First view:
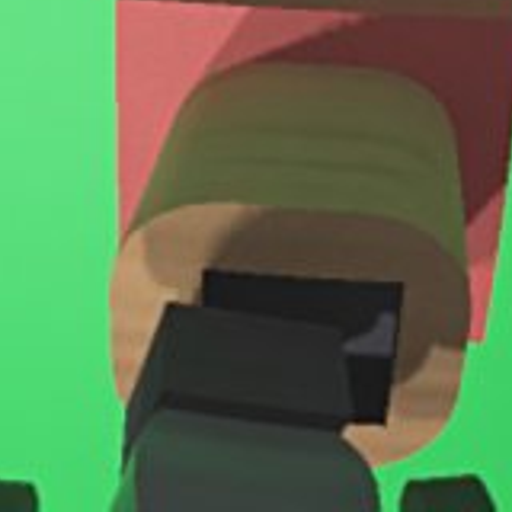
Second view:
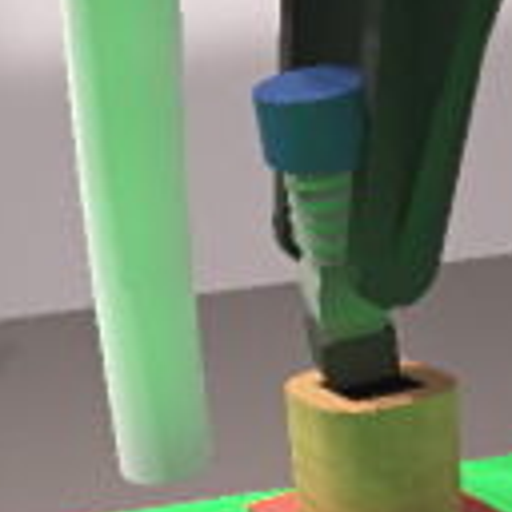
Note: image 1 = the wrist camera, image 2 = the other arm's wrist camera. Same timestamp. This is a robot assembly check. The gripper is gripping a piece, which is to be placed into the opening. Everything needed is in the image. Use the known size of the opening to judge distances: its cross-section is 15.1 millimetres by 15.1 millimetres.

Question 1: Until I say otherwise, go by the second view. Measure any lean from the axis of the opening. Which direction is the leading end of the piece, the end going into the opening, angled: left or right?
right

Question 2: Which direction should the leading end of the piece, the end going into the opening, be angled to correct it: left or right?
left

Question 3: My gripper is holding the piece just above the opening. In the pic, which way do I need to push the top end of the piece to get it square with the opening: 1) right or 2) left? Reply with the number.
1

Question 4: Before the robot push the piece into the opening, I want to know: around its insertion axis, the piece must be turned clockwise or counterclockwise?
Counterclockwise

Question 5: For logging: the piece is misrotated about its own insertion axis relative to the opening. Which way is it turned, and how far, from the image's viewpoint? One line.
clockwise 15 degrees

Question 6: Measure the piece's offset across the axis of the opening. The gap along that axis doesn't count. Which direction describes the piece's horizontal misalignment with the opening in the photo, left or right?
Left

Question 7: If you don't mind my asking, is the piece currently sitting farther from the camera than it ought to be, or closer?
farther

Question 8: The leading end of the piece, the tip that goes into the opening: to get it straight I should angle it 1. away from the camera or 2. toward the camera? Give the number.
2

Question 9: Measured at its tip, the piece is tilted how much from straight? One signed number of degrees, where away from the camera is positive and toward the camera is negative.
+12°

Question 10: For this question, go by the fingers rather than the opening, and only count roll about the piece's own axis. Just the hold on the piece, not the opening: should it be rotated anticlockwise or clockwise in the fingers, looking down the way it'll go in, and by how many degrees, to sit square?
Anticlockwise, 15°

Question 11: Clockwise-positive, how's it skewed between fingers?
+15°

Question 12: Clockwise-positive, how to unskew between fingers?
-15°
